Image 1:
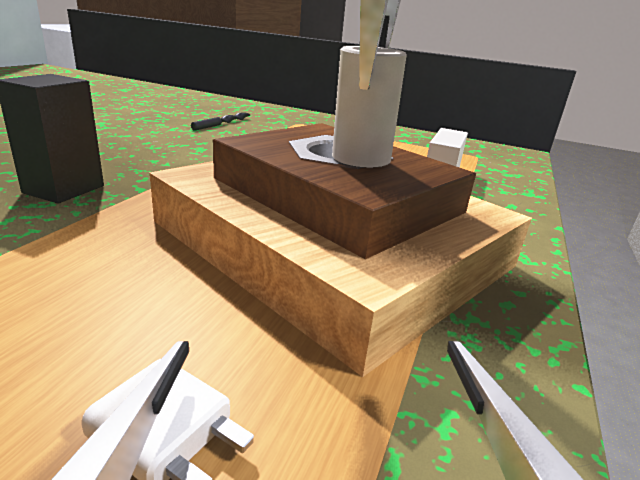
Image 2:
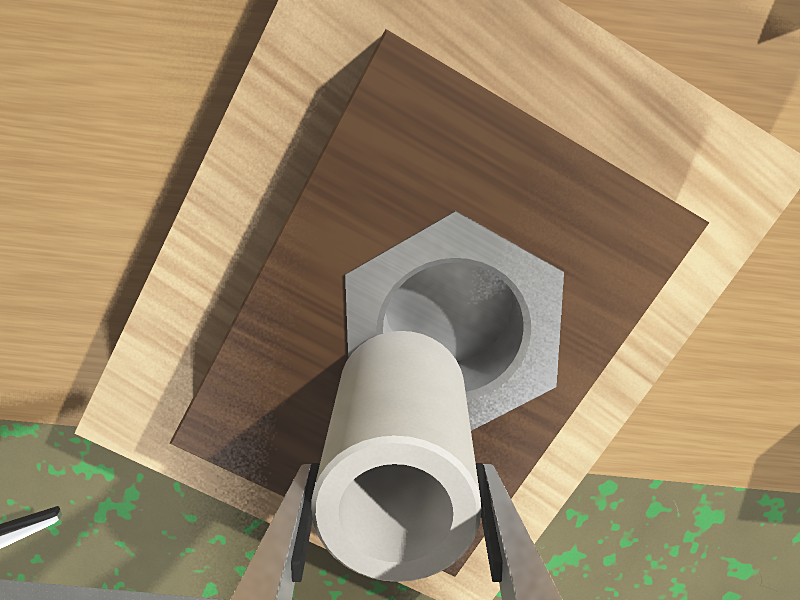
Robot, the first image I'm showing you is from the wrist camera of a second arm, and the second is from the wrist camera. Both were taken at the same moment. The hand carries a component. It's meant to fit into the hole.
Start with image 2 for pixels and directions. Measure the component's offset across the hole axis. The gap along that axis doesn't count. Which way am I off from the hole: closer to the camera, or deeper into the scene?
Deeper into the scene.

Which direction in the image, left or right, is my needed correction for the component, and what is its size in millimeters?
Right, 17 mm

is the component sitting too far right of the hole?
no
